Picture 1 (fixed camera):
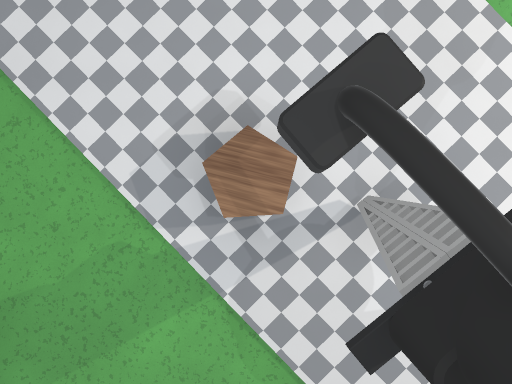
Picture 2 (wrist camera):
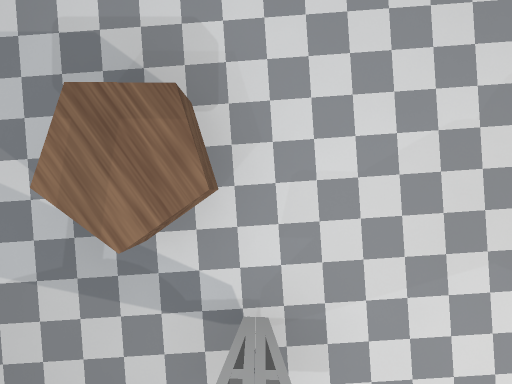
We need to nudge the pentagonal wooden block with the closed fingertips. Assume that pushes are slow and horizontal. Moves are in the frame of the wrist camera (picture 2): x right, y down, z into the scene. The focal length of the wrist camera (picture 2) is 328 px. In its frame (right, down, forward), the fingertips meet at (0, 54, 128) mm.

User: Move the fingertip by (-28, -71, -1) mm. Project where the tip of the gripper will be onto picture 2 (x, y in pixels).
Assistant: (183, 148)

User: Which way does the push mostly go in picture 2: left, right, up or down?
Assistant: up

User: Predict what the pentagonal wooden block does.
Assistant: It slides, and turns counterclockwise by about 35° (seen from above).
